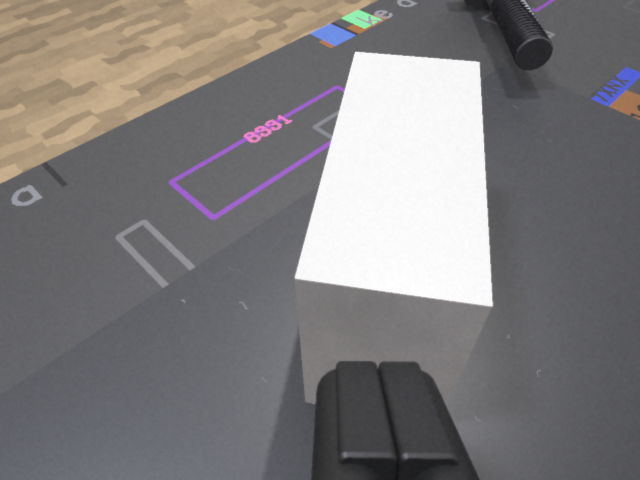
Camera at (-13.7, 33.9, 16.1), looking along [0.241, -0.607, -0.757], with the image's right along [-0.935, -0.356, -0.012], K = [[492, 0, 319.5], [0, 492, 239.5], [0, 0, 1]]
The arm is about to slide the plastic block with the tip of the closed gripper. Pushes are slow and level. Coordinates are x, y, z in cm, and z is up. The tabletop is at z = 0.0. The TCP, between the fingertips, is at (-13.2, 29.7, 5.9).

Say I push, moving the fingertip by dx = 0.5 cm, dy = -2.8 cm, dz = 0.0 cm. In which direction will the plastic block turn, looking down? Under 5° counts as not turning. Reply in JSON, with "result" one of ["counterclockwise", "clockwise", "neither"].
{"result": "neither"}

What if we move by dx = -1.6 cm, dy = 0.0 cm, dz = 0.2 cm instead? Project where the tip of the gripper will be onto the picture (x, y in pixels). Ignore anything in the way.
(453, 434)

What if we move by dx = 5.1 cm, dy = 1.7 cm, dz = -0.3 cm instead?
(131, 406)
